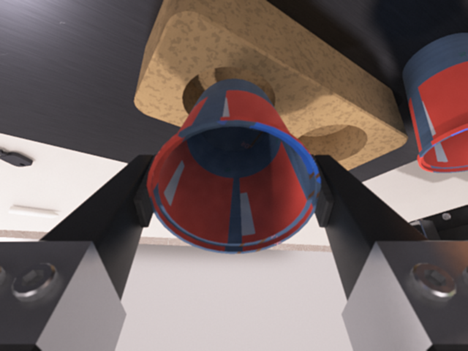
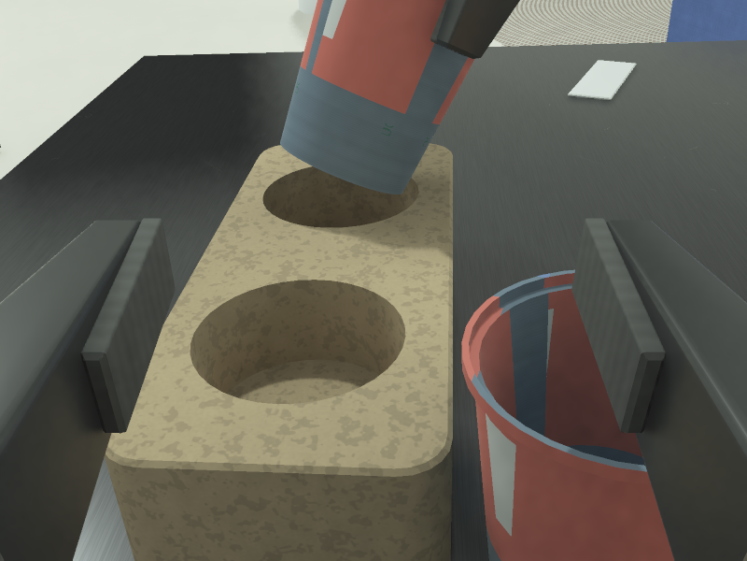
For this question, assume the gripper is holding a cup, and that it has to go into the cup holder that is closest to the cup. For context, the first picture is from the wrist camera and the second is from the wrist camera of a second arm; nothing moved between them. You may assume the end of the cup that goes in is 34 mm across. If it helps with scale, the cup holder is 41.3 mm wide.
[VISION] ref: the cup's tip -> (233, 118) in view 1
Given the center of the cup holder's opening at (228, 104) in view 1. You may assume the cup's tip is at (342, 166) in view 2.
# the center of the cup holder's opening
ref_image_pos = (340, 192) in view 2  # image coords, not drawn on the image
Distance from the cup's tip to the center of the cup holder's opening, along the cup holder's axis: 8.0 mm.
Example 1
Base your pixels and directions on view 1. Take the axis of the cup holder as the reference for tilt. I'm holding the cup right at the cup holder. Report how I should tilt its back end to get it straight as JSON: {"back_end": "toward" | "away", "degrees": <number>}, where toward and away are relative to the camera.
{"back_end": "away", "degrees": 28}
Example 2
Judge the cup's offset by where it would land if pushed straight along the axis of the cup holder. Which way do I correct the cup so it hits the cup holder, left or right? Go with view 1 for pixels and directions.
left
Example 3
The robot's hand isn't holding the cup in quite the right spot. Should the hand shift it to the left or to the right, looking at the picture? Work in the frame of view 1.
It should shift it to the left.
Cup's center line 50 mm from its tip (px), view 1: (233, 192)
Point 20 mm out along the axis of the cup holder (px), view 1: (228, 141)
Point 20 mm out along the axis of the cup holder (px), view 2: (335, 119)
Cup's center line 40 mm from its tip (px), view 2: (402, 14)
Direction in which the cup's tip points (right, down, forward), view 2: [-0.38, 0.88, 0.28]
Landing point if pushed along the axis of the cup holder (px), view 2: (344, 195)
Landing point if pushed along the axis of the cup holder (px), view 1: (233, 104)
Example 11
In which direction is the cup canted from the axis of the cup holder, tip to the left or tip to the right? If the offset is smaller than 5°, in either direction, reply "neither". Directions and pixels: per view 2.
Left
